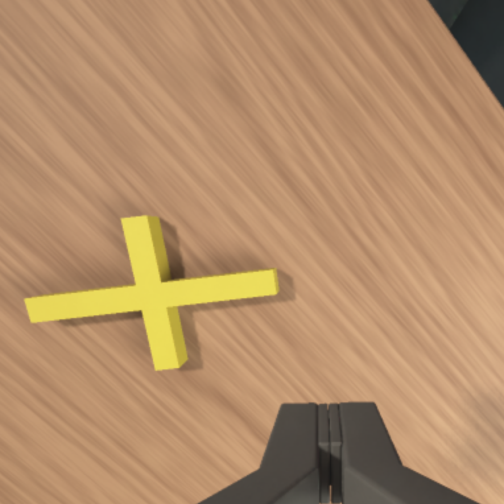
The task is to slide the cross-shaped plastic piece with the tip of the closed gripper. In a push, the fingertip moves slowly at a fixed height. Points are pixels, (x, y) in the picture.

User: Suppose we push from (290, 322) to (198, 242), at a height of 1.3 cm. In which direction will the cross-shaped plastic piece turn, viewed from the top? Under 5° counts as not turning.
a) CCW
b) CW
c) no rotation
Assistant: a
